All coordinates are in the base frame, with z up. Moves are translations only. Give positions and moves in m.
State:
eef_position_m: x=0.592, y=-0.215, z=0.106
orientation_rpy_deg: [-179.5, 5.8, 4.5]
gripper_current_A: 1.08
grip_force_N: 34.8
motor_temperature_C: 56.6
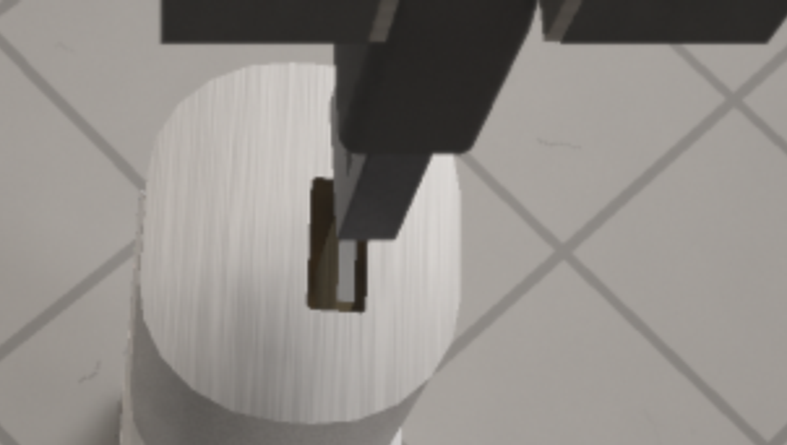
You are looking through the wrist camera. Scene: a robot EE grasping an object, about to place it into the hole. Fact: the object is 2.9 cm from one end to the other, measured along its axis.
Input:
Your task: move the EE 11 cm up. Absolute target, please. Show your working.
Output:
Now at x=0.592, y=-0.215, z=0.106
Move by x=0.000, y=0.000, z=0.110
x: 0.592 + 0.000 = 0.592
y: -0.215 + 0.000 = -0.215
z: 0.106 + 0.110 = 0.216
Final answer: x=0.592, y=-0.215, z=0.216
